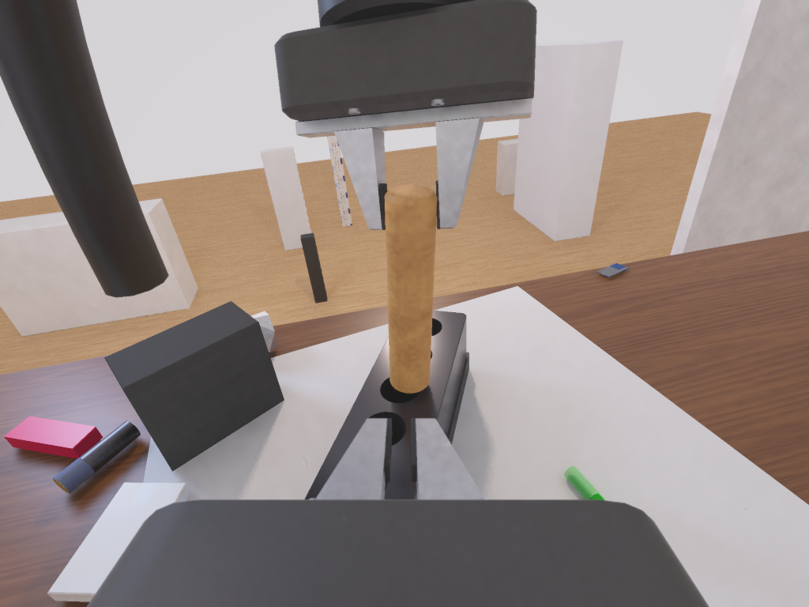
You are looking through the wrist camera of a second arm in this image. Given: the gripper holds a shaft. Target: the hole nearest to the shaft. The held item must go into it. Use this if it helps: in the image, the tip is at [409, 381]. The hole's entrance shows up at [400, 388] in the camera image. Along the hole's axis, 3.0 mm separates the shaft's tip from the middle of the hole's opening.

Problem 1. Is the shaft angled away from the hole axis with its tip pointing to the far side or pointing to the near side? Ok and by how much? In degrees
far side, 1.4°
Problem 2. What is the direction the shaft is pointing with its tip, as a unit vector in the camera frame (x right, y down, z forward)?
[0.00, 0.83, 0.55]
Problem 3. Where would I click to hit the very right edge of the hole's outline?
[420, 385]
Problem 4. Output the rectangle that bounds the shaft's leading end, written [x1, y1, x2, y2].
[393, 370, 426, 393]
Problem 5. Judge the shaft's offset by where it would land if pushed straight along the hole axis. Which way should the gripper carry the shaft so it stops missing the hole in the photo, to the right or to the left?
It should carry it to the left.
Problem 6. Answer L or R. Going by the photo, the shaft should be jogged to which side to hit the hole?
L
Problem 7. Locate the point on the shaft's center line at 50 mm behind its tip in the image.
[410, 311]
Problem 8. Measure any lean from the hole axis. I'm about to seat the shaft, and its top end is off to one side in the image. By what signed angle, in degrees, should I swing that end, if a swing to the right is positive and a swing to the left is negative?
-4.4°
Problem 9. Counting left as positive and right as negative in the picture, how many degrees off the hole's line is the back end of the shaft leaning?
-4.4°
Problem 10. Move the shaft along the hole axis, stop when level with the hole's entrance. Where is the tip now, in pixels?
[410, 385]
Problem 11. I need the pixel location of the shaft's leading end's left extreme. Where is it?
[393, 382]
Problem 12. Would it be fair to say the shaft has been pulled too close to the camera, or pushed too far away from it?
pushed
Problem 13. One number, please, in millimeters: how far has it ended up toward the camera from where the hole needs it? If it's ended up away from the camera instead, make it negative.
-2 mm
